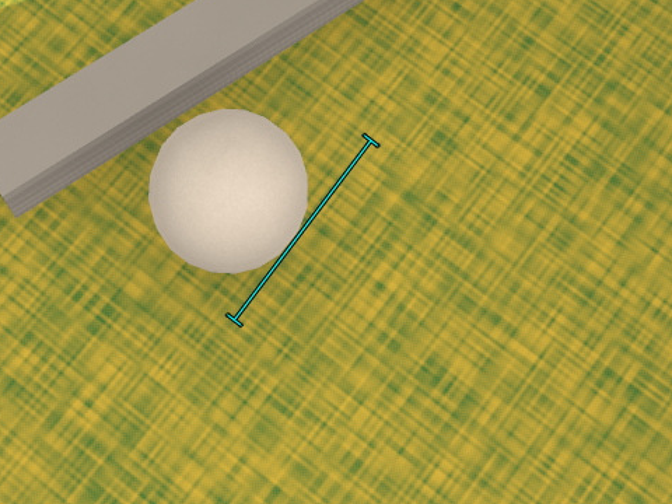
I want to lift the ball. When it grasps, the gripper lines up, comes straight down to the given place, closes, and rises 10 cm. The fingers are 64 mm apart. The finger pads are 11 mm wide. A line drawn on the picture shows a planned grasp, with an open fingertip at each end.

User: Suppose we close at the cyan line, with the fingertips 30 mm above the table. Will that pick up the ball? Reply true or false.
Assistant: false
